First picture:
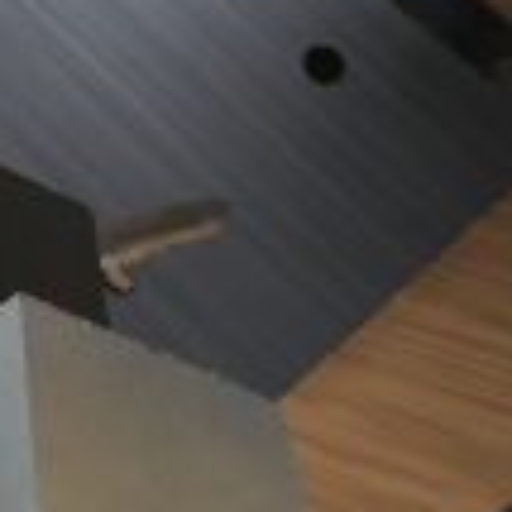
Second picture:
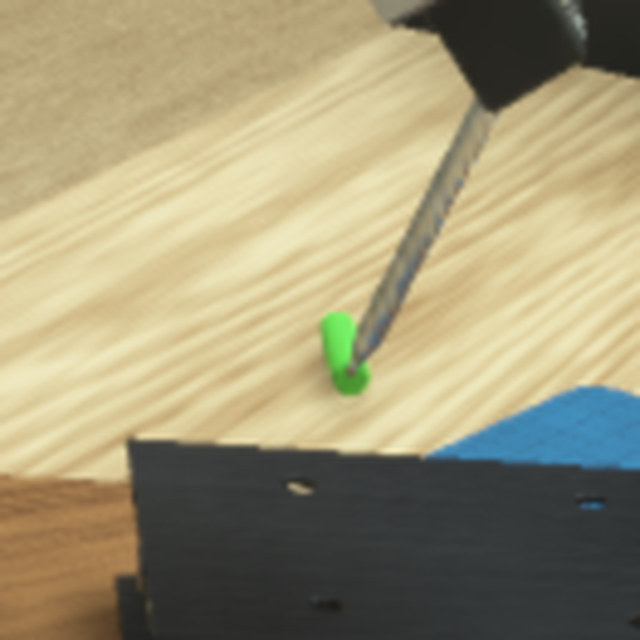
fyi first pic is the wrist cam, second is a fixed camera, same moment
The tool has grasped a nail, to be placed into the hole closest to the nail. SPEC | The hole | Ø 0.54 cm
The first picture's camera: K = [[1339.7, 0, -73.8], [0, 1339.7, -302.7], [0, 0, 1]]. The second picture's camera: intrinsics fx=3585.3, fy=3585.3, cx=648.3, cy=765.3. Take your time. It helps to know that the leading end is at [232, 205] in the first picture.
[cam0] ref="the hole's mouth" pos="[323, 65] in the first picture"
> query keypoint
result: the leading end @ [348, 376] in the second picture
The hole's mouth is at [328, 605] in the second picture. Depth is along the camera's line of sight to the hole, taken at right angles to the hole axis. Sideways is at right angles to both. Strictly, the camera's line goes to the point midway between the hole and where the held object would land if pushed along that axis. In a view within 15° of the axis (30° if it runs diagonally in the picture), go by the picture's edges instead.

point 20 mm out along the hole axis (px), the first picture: [293, 122]
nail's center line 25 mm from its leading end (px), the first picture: [116, 242]
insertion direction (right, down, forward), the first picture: [0.45, -0.12, 0.88]
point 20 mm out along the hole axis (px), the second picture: [341, 485]
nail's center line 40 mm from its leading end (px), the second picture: [465, 147]
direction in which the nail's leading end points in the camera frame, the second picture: [-0.46, 0.82, 0.34]
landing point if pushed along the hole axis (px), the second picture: [326, 589]
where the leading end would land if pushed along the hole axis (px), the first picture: [294, 92]
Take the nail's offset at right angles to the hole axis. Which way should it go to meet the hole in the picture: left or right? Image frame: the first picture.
Right
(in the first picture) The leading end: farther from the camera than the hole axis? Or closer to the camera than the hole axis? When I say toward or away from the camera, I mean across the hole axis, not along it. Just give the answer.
farther
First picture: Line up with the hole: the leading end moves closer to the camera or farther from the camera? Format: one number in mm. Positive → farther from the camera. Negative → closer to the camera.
-6.0
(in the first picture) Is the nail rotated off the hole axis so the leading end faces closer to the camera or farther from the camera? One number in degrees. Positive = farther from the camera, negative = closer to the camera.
6
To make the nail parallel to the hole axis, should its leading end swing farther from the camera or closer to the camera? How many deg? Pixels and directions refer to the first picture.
closer, 6°
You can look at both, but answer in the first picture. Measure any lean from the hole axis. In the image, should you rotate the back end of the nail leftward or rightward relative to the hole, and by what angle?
Rightward, 19°
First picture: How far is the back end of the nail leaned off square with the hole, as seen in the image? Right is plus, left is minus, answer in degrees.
-19°
